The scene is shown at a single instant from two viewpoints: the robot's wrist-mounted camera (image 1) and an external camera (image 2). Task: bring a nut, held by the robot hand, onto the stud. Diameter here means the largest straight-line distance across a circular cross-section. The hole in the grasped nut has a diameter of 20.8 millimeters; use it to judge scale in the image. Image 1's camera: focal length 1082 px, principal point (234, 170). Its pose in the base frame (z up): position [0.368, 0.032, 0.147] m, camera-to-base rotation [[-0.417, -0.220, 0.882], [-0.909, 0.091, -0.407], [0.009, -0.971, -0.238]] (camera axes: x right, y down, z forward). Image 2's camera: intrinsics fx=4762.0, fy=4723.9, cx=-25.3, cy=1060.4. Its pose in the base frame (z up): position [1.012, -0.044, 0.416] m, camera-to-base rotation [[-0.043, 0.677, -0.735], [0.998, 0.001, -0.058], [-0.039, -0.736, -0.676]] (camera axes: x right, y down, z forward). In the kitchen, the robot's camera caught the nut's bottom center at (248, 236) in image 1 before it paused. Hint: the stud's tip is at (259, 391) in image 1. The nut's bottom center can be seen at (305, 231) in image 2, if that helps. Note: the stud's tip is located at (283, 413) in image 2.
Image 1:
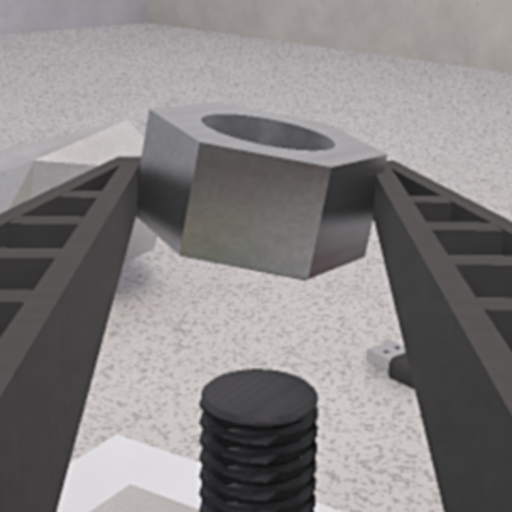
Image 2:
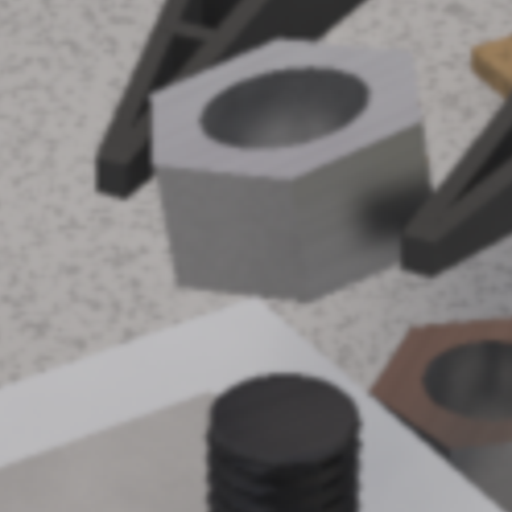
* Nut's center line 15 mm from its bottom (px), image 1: (265, 144)
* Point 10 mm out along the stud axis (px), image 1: (260, 334)
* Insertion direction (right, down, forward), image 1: [-0.01, 0.97, 0.24]
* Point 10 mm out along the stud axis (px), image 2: (284, 347)
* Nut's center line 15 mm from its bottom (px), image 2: (287, 122)
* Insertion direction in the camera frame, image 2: [0.04, 0.74, 0.68]
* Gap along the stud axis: 26.8 mm
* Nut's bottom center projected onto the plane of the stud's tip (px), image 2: (303, 412)
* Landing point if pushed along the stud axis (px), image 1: (246, 394)

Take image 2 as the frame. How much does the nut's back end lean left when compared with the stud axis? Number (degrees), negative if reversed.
9

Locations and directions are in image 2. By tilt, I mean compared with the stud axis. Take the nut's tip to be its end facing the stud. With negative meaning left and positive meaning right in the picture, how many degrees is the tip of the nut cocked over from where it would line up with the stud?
9°

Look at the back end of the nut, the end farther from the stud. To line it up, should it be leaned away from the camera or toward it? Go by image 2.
Toward it

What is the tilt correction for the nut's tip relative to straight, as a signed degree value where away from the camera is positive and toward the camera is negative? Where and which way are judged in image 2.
+4°

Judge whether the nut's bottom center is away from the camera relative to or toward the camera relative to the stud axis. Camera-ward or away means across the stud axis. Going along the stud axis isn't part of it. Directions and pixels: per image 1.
Toward
